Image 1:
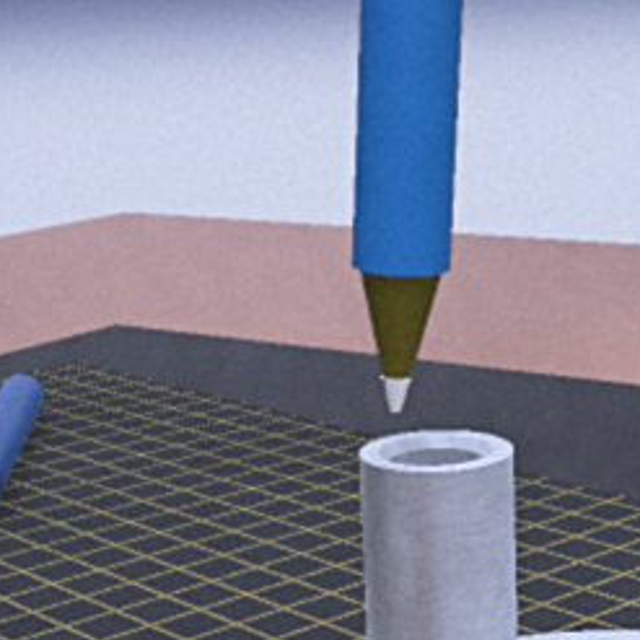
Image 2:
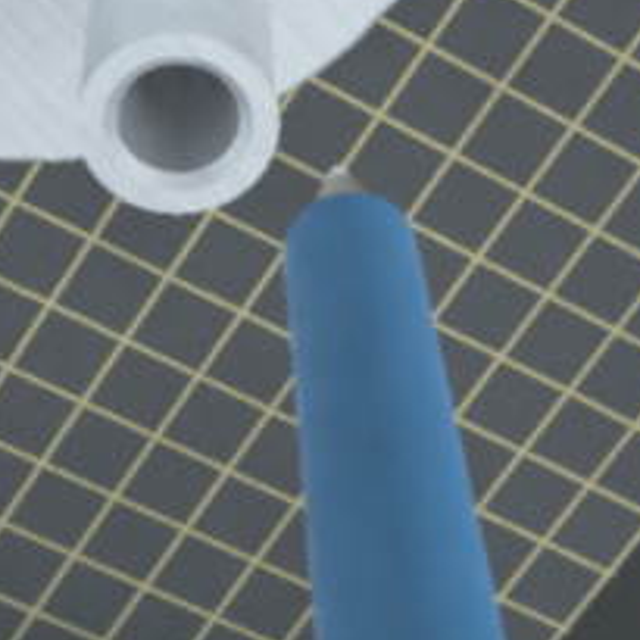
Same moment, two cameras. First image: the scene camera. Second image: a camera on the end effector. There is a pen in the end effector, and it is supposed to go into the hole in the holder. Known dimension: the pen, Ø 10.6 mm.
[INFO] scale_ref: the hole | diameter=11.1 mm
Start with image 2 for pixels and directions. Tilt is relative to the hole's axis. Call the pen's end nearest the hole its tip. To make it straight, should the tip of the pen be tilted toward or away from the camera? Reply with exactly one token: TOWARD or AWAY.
TOWARD

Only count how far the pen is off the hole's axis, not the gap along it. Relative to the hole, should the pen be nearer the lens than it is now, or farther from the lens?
Nearer

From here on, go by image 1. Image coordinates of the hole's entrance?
[435, 450]

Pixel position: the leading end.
[395, 411]

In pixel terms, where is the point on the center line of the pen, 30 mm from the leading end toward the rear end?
[406, 134]

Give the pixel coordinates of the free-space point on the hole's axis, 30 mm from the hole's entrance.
[427, 194]

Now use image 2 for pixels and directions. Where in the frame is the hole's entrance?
[178, 125]

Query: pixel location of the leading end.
[337, 171]

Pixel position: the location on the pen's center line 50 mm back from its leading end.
[385, 487]

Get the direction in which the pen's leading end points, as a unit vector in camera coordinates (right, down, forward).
[-0.07, -0.33, 0.94]

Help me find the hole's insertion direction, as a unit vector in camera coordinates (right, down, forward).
[-0.07, -0.40, 0.91]

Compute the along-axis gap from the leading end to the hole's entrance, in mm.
8.2 mm

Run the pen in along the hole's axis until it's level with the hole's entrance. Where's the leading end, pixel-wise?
[332, 128]

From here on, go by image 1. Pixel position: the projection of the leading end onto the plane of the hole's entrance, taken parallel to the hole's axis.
[398, 482]

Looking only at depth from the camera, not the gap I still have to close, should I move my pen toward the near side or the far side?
Toward the far side.

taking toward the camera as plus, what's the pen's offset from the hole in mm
+13.1 mm
